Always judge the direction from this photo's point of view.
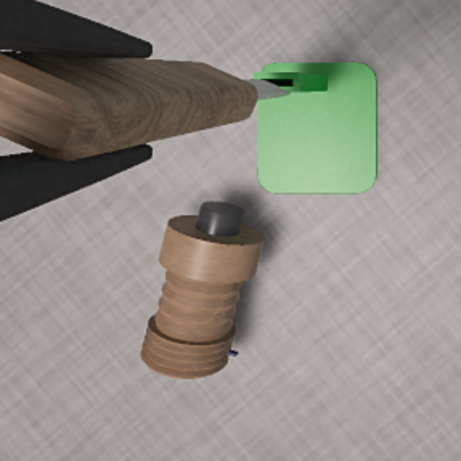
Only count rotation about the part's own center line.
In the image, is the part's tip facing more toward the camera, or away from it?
Away

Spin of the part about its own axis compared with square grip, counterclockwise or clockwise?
Clockwise
